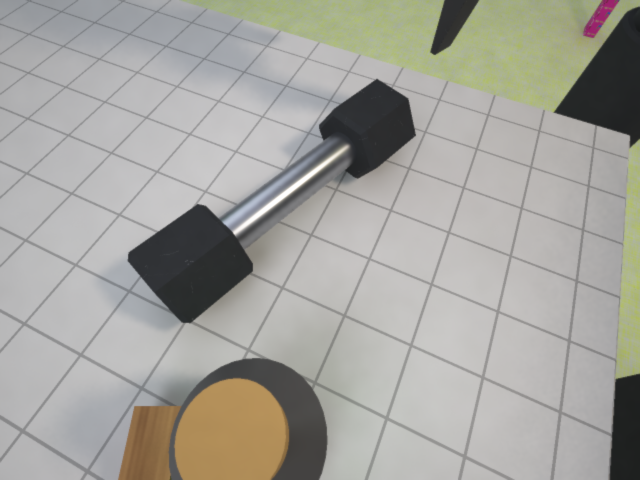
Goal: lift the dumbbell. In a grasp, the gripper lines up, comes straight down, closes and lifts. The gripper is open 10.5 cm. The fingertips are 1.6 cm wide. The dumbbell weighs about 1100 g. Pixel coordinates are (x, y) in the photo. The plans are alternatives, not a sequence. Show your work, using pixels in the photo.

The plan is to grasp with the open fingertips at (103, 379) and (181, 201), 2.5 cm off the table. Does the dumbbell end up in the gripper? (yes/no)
Way in: clear.
The fingers overlap it by 2.2 cm from their tips.
They meet a corner or a slope.
That's too steep for friction to hold.
Answer: no

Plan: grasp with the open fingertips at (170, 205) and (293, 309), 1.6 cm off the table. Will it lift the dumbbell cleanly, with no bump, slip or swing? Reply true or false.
Way in: clear.
The fingers overlap it by 3.1 cm from their tips.
Width at the pads: 5.4 cm
Once gripped, the pads press on it head-on.
Weight: about 1100 g
Center of mass: (289, 189), 5.3 cm horizontally from the middle of where it's gripped
That's more twist than the pads can resist.
Answer: false
